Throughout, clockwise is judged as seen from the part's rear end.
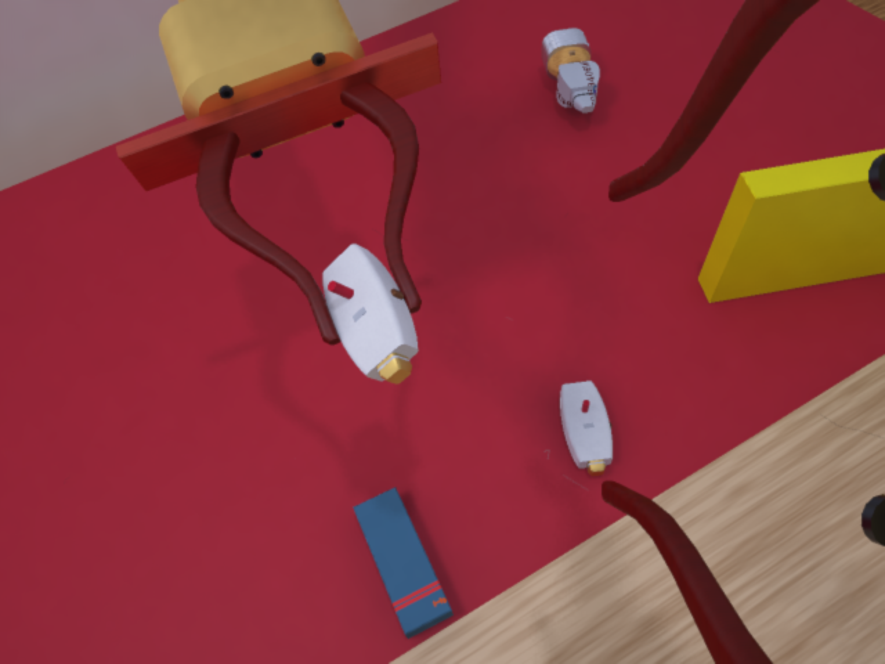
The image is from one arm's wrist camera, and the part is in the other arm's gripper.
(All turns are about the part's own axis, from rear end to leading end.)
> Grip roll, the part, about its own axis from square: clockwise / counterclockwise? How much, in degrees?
Clockwise, 30°
